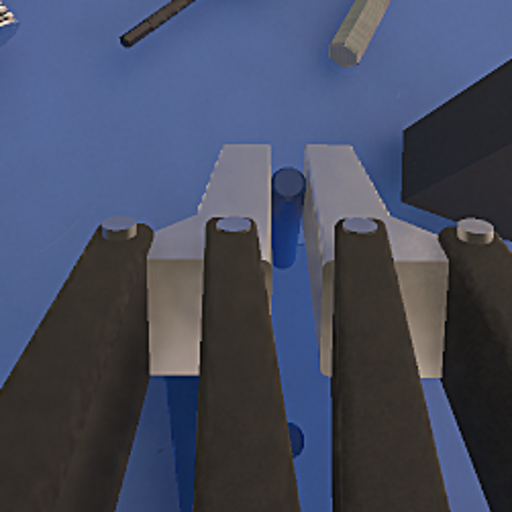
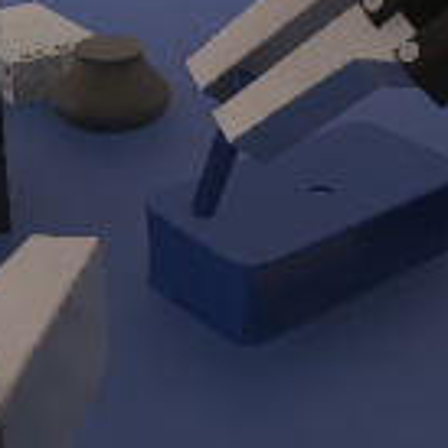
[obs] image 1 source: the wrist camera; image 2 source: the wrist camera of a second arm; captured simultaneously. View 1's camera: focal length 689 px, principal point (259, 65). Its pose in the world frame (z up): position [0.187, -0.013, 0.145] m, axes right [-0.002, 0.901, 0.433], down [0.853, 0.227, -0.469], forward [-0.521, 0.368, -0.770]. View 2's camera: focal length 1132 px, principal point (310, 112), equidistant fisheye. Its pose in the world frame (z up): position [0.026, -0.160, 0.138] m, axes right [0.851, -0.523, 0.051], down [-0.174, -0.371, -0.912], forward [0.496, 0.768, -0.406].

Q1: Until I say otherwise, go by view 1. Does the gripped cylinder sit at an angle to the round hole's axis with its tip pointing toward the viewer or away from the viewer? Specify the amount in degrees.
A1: 24.9 degrees away
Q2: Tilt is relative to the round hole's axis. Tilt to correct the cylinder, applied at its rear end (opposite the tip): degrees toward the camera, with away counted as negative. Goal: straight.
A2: -24.9°
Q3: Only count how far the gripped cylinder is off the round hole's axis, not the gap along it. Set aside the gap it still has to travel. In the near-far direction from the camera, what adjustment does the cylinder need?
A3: Move it nearer the camera.
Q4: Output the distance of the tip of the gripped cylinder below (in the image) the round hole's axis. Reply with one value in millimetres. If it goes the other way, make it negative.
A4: -37.9
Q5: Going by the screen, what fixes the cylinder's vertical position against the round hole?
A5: Bring it lower
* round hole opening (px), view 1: (290, 440)
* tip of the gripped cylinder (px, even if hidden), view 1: (282, 256)
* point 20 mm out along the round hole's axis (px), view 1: (337, 435)
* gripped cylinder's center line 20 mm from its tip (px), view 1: (284, 231)
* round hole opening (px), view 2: (321, 192)
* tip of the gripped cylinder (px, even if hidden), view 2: (202, 210)
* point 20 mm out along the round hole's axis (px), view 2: (325, 126)
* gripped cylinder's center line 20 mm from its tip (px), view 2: (220, 161)
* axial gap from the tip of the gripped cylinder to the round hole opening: 5.9 mm
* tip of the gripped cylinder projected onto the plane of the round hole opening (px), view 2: (202, 230)
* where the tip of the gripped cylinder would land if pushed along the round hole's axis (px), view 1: (271, 262)
